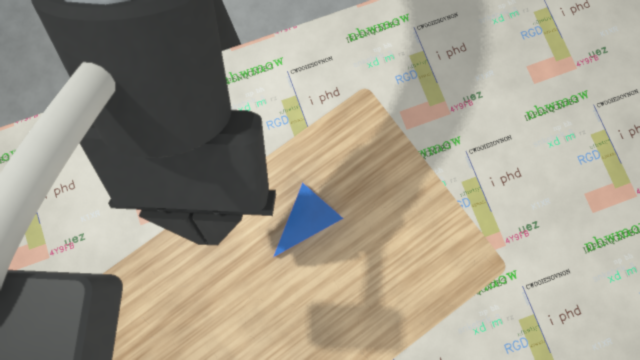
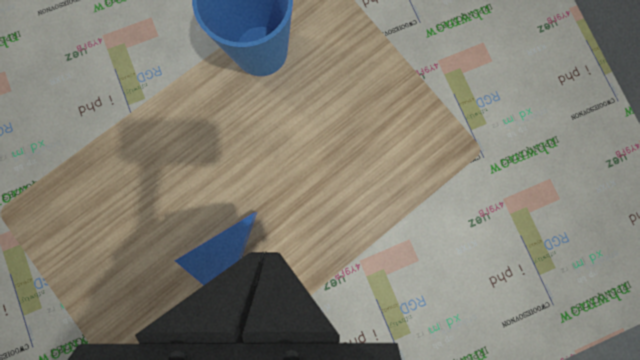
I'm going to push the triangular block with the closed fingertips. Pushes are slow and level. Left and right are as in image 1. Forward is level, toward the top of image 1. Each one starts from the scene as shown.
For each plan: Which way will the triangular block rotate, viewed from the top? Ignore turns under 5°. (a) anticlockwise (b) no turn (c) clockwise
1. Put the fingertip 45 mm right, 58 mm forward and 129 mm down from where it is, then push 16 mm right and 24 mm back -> c
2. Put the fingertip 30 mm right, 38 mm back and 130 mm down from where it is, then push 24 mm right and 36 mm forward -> c
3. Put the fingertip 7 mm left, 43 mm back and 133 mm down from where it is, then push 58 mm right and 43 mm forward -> a
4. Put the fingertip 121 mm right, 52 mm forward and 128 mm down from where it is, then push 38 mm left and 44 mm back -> c
